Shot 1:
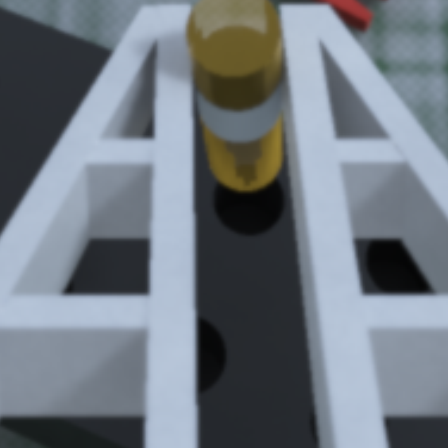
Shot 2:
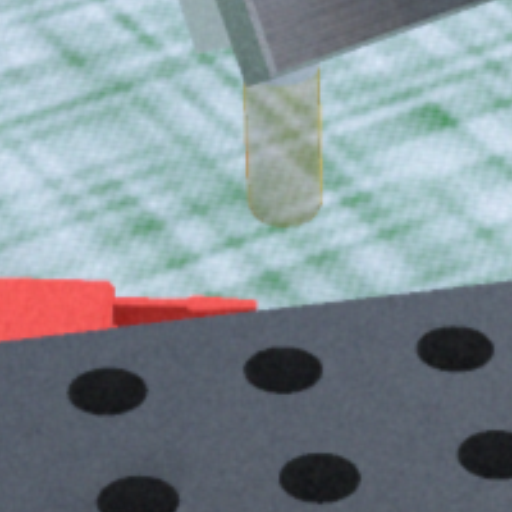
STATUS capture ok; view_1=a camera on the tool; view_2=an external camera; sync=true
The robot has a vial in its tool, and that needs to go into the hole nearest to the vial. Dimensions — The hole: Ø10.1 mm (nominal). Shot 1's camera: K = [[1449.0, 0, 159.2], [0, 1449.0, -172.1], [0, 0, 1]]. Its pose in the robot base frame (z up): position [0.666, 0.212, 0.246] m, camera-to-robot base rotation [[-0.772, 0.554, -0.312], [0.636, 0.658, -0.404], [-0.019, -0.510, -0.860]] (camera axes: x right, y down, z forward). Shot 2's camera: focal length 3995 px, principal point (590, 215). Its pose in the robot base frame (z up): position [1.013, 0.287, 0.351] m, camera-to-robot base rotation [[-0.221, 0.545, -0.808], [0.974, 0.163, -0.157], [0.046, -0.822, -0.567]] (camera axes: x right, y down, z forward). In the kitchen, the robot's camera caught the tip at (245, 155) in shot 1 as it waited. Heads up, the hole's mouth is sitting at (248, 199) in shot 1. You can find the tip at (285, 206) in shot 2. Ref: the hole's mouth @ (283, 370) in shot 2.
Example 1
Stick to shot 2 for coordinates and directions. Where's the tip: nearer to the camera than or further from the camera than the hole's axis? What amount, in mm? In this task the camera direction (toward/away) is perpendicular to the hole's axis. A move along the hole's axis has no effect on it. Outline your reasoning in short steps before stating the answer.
Shot 2: tip at (285, 206), hole at (283, 370)
Shot 1: tip at (245, 155), hole at (248, 199)
Let g be the gap along the axis, d the offset away from shot 2's camera, and s the offset to the right in shot 2
s ≈ 0.2 mm
In shot 2 it looks 20.1 mm out along the axis: 0.8 g + 0.6 d = 20.1
In shot 1 it looks 5.2 mm out along the axis: 0.28 g + 0.86 d - 0.42 s = 5.2
Solving: g = 27.1 mm, d = -2.7 mm
Final answer: 2.7 mm nearer

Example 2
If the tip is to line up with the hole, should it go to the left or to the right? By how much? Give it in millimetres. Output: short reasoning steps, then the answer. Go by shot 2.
Tip at (285, 206), hole at (283, 370)
Gap along the axis ≈ 27.2 mm
Pushed straight in, it lands at (284, 383)
Its miss has a component of 1.4 px to the right
Scale that way ≈ 7.91 px/mm
Offset = 1.4 / 7.91 = 0.2 mm
Final answer: 0.2 mm left

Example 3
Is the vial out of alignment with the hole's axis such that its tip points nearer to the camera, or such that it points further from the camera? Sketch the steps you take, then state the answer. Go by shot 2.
If it were straight, the vial would be seen about 55° from end-on
It's seen about 52° from end-on
Its rear end leans 55 - 52 = 3° nearer to the camera, so its tip points further from the camera
Final answer: further
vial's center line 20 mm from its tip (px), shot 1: (240, 105)
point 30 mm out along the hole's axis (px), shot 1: (257, 128)
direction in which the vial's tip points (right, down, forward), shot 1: [0.08, 0.47, 0.88]
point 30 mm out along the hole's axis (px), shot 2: (283, 174)
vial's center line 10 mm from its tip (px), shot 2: (283, 141)
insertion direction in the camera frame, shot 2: [-0.05, 0.82, 0.57]
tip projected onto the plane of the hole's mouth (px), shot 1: (239, 216)
